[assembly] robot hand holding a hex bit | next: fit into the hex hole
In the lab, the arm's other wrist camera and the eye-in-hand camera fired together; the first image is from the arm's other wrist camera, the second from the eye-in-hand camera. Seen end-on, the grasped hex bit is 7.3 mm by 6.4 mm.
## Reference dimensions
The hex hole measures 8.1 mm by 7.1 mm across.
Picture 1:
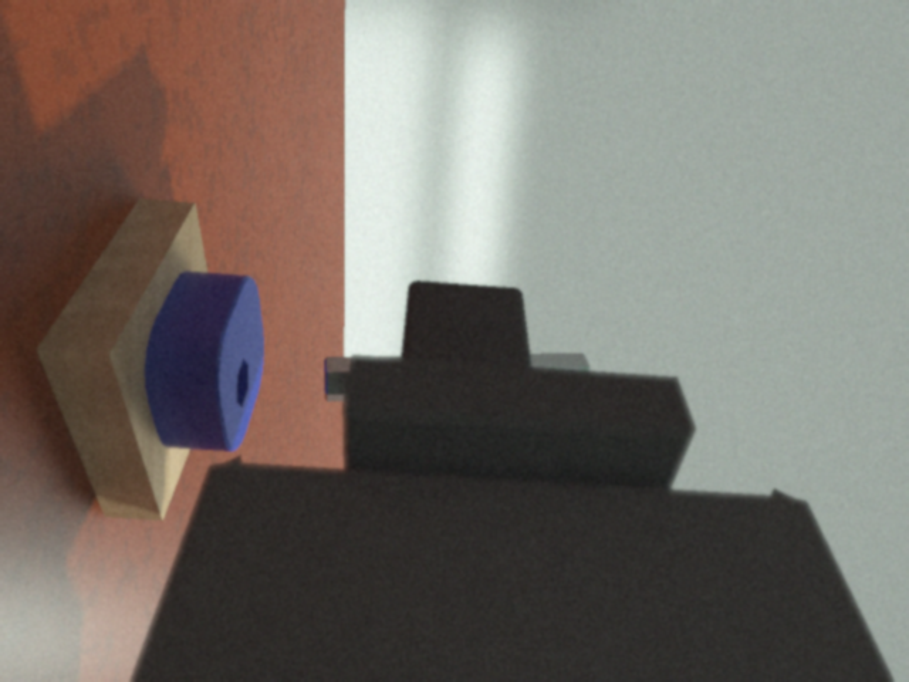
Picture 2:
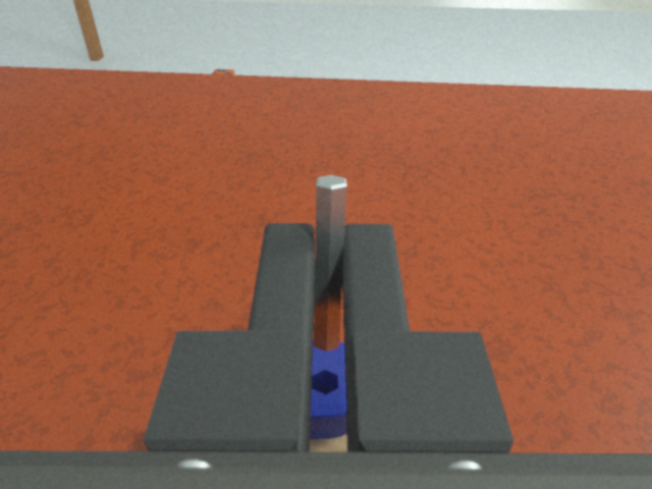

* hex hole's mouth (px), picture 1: (242, 383)
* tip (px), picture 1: (324, 379)
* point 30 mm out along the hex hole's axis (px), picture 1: (434, 396)
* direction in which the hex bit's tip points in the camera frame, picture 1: [-0.98, 0.01, -0.19]
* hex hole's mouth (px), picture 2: (325, 381)
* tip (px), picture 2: (326, 343)
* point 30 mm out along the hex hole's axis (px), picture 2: (324, 300)
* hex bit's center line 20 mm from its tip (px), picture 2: (328, 276)
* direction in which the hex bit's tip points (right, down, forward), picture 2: [-0.02, 0.87, 0.48]
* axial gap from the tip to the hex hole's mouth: 12.2 mm
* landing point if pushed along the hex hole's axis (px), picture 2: (326, 374)
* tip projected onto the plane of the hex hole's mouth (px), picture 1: (246, 374)
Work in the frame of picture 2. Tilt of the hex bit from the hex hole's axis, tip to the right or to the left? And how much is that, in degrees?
1.5° left
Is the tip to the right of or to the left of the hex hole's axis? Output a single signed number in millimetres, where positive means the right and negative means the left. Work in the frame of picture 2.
0.3
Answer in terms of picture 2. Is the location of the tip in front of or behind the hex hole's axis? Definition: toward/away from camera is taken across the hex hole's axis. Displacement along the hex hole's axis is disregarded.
behind
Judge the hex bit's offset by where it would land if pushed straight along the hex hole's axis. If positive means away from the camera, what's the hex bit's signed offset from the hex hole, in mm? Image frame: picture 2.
+2.5 mm
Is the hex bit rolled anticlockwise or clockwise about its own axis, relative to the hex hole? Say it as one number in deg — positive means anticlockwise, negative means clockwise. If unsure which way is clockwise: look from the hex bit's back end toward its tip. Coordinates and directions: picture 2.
-2.8
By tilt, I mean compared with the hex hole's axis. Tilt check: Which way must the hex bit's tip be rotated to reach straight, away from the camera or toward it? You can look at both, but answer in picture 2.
The tip must be rotated 9.4° away from the camera.
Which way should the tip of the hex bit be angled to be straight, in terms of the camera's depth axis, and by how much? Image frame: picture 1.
Away from the camera, 7.9°
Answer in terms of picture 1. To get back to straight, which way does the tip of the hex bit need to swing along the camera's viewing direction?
Away from the camera
